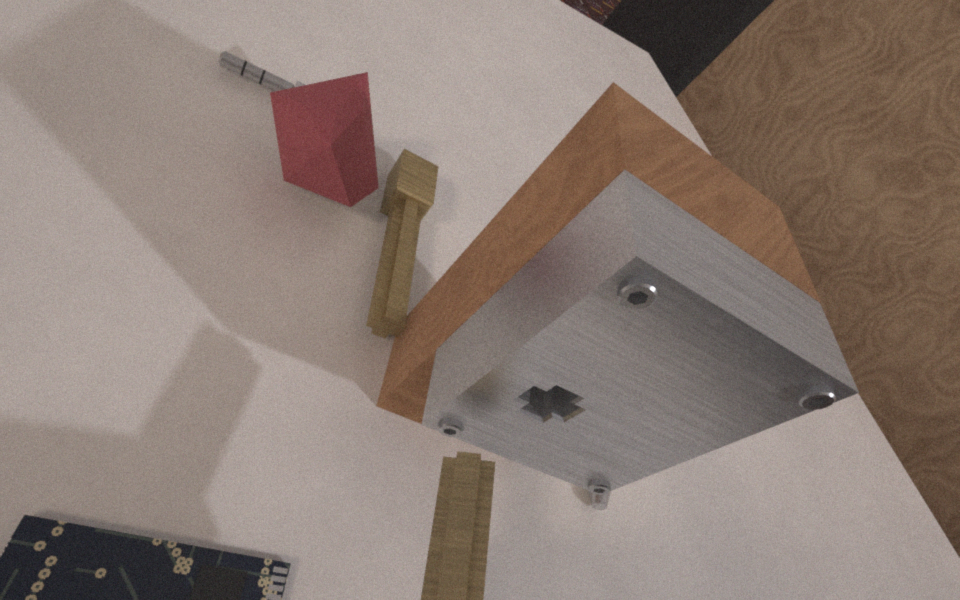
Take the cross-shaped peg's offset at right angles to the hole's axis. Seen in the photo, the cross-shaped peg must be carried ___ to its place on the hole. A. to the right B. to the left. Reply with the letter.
A
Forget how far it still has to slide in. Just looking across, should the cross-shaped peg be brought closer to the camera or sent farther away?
closer
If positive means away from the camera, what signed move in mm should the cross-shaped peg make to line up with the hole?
-15 mm
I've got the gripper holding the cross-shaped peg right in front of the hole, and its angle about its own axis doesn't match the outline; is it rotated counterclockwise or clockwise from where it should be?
It's rotated 32.2° counterclockwise from where it should be.
